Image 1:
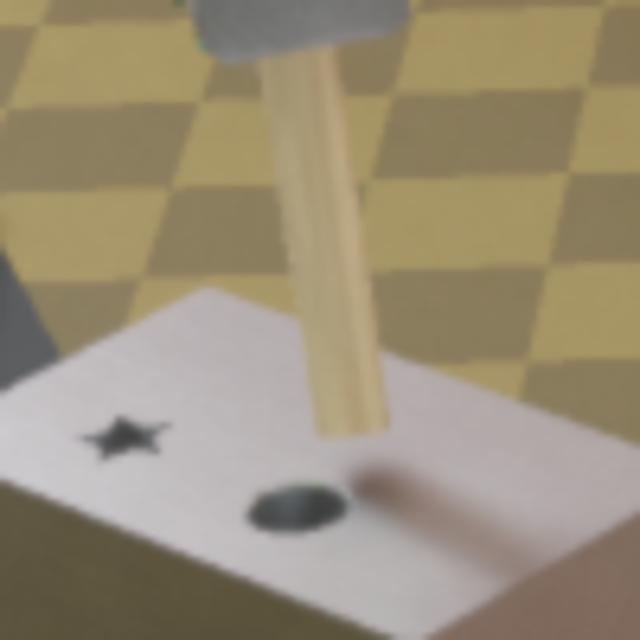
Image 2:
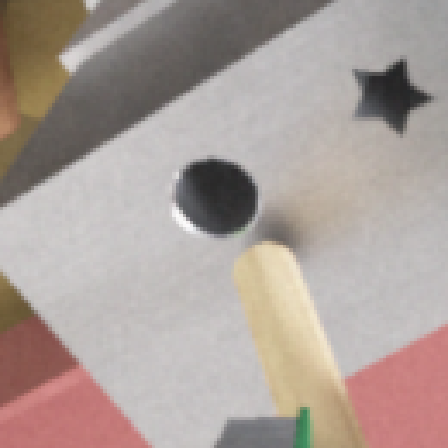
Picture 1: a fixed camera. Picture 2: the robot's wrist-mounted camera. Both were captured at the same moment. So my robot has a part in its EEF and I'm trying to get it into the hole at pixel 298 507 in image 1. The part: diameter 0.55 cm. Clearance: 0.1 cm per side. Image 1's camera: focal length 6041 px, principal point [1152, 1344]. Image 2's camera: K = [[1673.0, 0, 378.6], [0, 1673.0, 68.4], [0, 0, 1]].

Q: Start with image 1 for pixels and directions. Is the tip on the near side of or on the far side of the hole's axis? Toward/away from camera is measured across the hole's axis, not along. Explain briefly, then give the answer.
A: Image 1: tip at [353, 432], hole at [298, 507]
Image 2: tip at [264, 270], hole at [215, 199]
Let g be the gap along the axis, d the offset away from image 1's camera, and s the offset to the right in image 1
s ≈ 4.8 mm
In image 1 it looks 4.9 mm out along the axis: 0.88 g + 0.47 d = 4.9
In image 2 it looks 6.3 mm across the axis (right is positive): 0.96 d + 0.28 s = 6.3
Solving: g = 2.8 mm, d = 5.2 mm
Final answer: Far side

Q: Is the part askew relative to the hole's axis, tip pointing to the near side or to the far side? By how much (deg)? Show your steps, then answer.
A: If it were straight, the part would be seen about 63° from end-on
It's seen about 83° from end-on
Its back end leans 83 - 63 = 20° to the far side, so its tip points to the near side
Final answer: 20° to the near side

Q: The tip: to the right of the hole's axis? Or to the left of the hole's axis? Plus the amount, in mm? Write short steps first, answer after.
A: Tip at [353, 432], hole at [298, 507]
Gap along the axis ≈ 2.8 mm
Pushed straight in, it lands at [358, 466]
Its miss has a component of 65.5 px right
Scale that way ≈ 13.78 px/mm
Offset = 65.5 / 13.78 = 4.8 mm
Final answer: 4.8 mm right
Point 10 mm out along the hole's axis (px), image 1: [279, 383]
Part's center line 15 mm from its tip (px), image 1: [322, 226]
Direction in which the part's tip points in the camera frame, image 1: [0.11, 0.95, 0.28]
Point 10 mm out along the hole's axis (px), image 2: [191, 257]
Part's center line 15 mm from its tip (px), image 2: [300, 371]
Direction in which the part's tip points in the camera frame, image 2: [-0.25, -0.42, 0.87]
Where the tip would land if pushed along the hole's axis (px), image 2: [270, 254]
